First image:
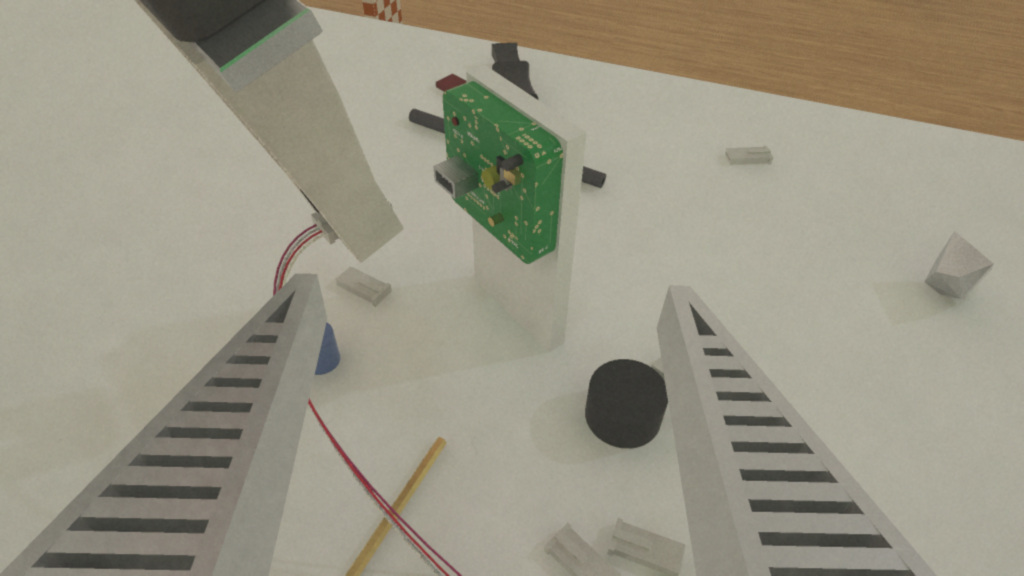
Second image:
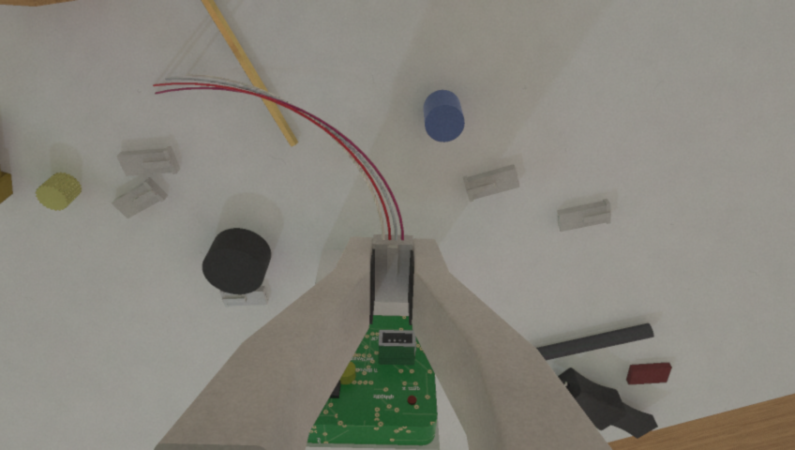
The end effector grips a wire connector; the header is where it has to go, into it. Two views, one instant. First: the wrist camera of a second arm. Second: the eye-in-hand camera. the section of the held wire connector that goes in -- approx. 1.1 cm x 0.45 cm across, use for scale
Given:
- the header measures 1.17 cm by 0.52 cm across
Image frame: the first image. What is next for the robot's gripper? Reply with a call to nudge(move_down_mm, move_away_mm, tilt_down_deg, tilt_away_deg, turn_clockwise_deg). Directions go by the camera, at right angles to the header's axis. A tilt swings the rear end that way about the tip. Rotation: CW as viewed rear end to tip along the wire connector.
nudge(2.7, 6.0, 0, 0, 0)
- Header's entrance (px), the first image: (444, 182)
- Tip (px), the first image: (384, 200)
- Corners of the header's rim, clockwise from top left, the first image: (435, 169), (452, 184), (453, 195), (436, 180)
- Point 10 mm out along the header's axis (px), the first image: (422, 192)
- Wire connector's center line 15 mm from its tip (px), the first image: (347, 217)
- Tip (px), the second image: (391, 298)
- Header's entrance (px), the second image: (397, 338)
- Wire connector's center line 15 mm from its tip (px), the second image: (392, 265)
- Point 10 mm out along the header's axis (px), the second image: (398, 320)
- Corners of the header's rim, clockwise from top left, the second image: (382, 332), (412, 333), (412, 343), (382, 342)
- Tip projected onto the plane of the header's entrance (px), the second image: (390, 350)
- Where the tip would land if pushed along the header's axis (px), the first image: (447, 173)
